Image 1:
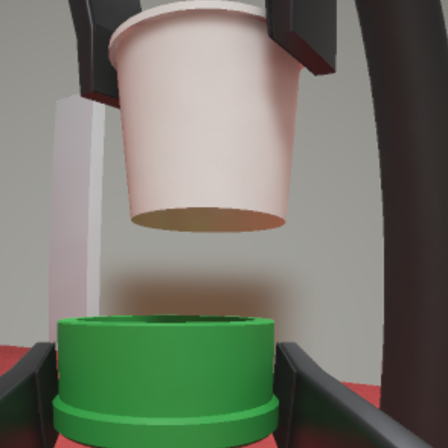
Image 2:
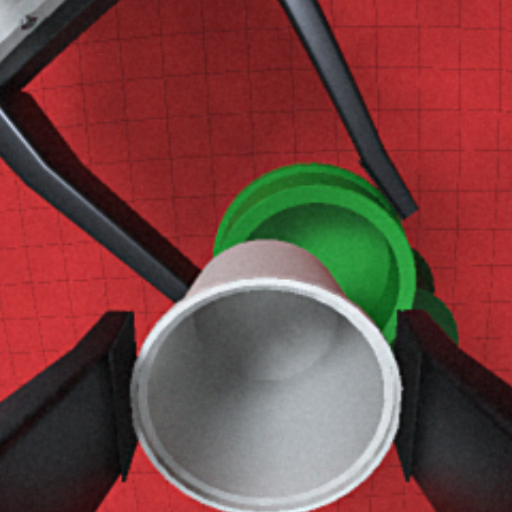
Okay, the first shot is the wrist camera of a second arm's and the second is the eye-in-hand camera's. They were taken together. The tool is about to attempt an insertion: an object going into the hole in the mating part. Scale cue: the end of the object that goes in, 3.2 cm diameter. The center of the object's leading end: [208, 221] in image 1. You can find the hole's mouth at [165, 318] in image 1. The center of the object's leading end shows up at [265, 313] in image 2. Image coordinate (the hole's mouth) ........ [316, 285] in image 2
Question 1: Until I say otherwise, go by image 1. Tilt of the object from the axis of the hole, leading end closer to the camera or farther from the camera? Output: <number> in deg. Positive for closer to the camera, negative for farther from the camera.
1
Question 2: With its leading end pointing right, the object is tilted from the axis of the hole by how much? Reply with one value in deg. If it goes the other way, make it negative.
-1
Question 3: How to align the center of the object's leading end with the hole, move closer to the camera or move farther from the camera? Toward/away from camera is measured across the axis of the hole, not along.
Farther
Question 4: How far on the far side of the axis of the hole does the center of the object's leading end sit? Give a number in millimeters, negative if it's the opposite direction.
-8
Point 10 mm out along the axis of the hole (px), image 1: [165, 273]
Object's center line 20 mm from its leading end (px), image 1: [208, 131]
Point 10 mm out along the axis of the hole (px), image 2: [319, 300]
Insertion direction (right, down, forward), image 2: [0.03, -0.42, 0.91]
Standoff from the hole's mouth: 21 mm
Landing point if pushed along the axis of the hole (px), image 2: [265, 282]
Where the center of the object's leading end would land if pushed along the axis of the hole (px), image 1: [208, 320]
